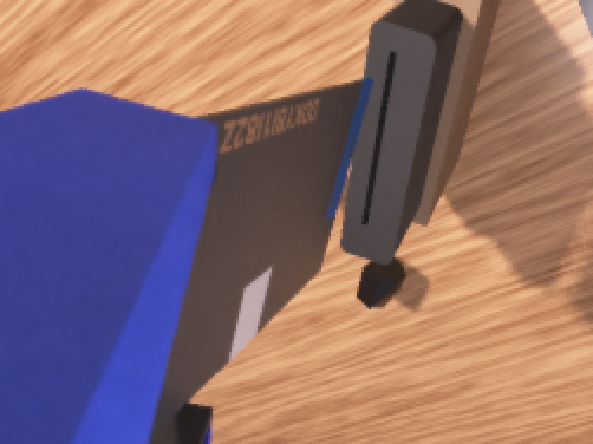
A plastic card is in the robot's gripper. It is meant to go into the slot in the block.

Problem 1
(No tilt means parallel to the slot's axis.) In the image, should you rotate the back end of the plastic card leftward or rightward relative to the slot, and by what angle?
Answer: Leftward, 2°
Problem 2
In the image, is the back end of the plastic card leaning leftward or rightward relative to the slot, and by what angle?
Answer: Rightward, 2°
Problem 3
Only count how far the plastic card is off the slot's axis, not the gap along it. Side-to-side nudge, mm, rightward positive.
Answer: 2 mm
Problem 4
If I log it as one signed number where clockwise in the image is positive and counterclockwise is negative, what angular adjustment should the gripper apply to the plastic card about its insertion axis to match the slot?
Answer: -4°
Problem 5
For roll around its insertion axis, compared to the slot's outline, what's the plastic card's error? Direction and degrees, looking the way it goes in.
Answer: Clockwise 4°
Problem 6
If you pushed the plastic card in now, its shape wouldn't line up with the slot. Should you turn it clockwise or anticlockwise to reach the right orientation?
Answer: Turn it anticlockwise.
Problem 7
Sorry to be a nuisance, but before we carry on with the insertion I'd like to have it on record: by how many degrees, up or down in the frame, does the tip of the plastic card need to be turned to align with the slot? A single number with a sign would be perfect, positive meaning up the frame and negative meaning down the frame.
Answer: +12°
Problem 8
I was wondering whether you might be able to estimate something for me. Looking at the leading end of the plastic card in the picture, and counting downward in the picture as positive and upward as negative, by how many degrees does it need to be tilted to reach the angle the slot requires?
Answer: -12°
